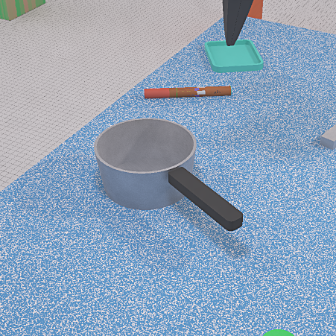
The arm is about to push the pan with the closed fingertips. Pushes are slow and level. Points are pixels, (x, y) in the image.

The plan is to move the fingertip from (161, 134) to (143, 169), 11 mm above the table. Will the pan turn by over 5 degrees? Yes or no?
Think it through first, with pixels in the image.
In the image, it goes mostly down.
The center of mass is at (150, 170). Projected to the push's height, it's at (150, 179).
The push's line passes left of the center of mass.
Pushing down, left of the center of mass, turns it counterclockwise.
Answer: Yes
